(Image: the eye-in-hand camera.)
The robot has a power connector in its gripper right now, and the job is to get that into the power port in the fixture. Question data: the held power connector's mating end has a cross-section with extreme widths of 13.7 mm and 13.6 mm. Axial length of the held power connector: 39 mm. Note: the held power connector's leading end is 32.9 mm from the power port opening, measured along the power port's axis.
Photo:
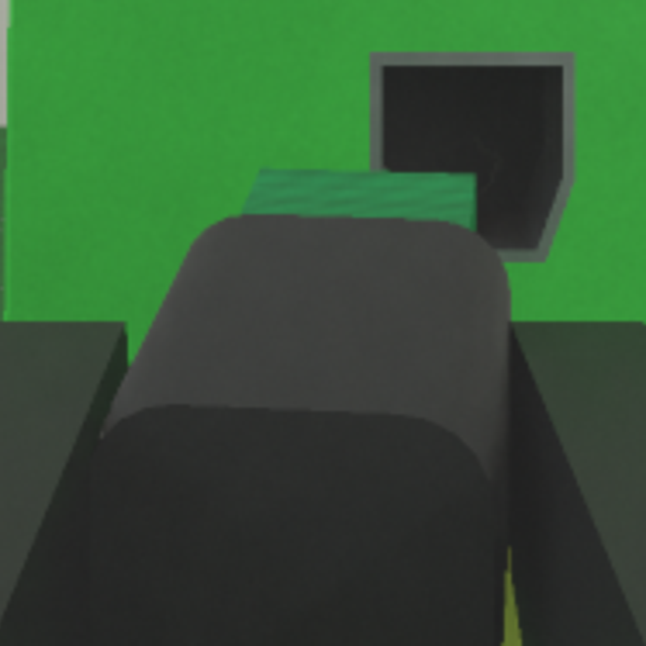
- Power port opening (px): (472, 157)
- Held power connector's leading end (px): (368, 275)
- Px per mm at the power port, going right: 12.6
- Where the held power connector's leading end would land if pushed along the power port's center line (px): (358, 178)
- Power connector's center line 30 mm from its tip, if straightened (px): (383, 419)

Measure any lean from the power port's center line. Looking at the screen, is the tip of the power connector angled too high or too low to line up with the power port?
Too high

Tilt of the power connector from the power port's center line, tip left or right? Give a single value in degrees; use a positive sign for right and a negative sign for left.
7

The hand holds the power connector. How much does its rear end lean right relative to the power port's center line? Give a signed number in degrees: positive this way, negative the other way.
-7

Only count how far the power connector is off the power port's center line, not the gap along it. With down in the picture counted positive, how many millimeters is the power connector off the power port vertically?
1.7 mm

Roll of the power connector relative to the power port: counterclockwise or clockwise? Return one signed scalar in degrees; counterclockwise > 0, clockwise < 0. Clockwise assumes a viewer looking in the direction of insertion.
0
